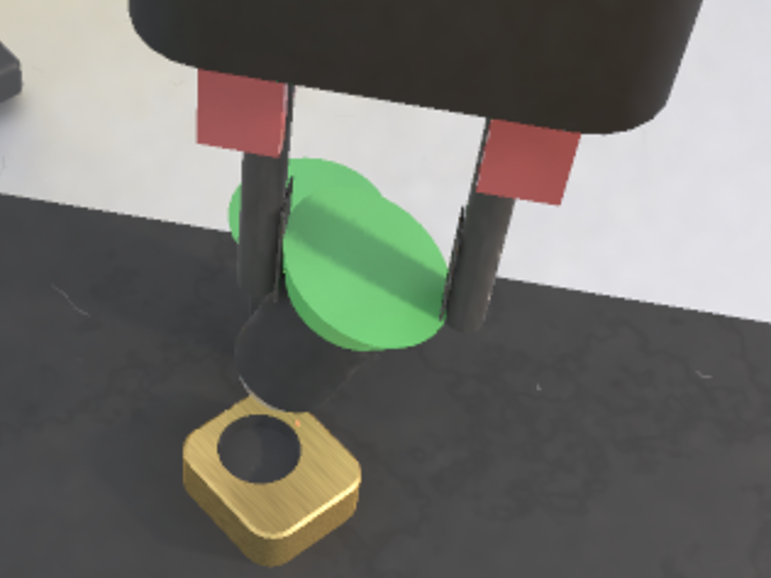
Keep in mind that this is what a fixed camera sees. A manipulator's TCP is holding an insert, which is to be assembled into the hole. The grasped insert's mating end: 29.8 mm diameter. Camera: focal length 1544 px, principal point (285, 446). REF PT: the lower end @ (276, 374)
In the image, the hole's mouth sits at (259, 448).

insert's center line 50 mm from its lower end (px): (340, 299)
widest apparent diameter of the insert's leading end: 83 px
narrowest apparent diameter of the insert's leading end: 64 px
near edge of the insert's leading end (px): (272, 409)
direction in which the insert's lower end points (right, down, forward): [-0.41, 0.44, 0.80]
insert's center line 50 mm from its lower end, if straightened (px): (284, 280)
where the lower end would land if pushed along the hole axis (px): (271, 430)
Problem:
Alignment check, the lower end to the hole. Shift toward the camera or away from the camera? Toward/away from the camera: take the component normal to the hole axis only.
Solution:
toward
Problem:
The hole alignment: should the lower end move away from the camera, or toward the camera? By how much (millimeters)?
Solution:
toward, 8.3 mm
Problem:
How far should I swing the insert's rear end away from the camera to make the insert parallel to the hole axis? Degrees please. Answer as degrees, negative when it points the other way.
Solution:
3
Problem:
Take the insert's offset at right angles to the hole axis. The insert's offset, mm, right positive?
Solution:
3.8 mm
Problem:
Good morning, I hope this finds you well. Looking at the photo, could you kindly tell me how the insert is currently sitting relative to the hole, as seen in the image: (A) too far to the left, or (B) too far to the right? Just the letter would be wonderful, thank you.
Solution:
B
